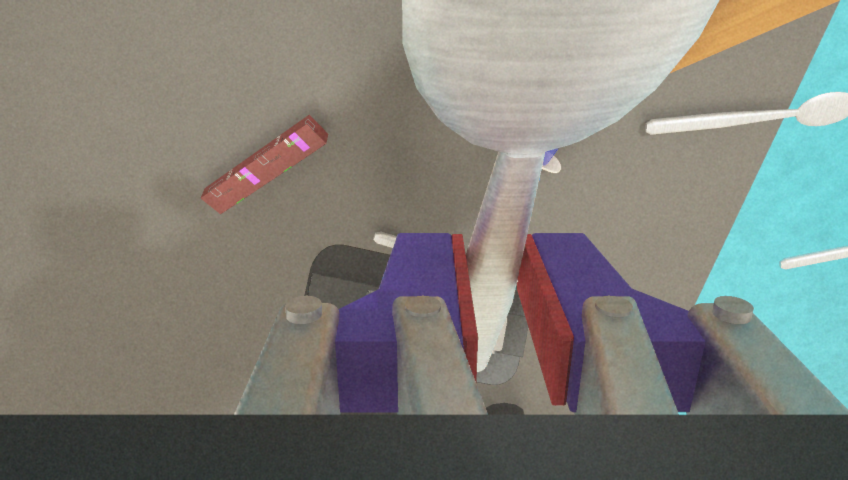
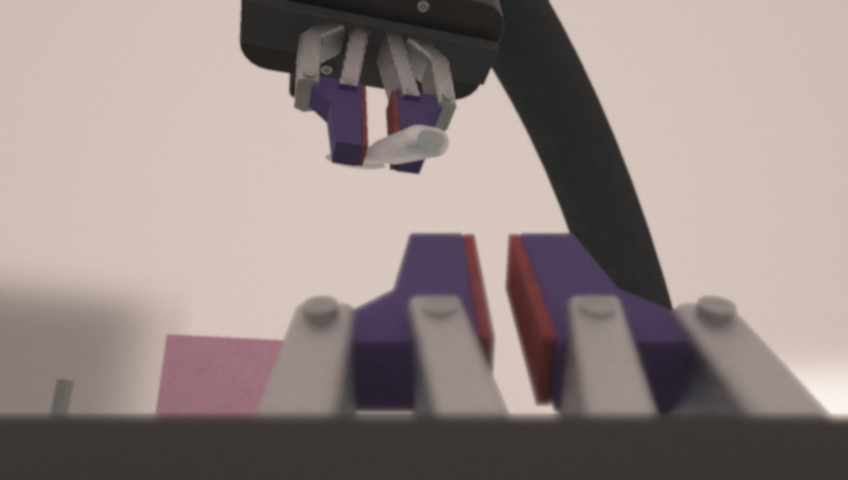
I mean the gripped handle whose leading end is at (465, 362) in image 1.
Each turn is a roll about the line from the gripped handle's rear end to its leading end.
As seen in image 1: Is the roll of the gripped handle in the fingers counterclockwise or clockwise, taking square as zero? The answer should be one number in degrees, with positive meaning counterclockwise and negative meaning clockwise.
+2
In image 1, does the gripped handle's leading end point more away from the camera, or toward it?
away
